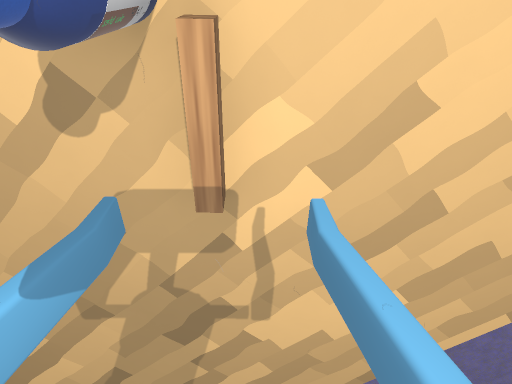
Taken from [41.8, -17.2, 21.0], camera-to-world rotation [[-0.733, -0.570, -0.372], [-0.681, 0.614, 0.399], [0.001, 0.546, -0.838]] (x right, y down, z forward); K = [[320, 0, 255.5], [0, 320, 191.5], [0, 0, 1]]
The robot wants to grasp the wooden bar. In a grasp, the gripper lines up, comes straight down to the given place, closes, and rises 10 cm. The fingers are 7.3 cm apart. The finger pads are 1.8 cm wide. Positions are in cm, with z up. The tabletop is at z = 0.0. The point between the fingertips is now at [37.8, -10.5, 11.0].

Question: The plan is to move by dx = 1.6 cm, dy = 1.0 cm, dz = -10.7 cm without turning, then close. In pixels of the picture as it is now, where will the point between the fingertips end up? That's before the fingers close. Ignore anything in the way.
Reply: [204, 113]

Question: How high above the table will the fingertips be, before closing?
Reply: 0.3 cm

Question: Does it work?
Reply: Yes.
